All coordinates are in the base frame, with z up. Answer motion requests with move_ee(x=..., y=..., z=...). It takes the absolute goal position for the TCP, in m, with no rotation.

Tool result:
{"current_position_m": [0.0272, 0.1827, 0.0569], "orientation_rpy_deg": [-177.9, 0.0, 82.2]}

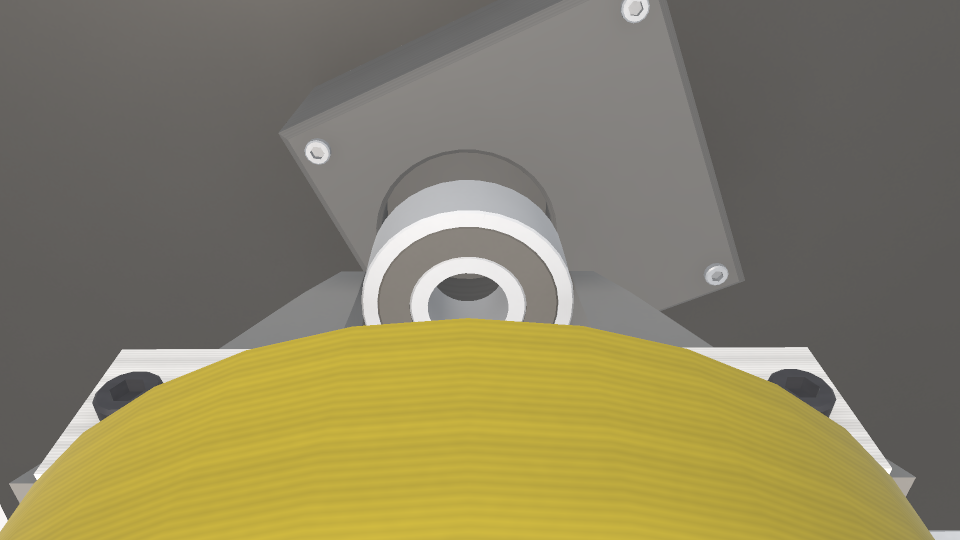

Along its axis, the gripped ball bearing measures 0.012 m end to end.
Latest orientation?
[-177.9, 0.0, 82.2]
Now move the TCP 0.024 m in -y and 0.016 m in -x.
move_ee(x=0.0112, y=0.1587, z=0.0569)
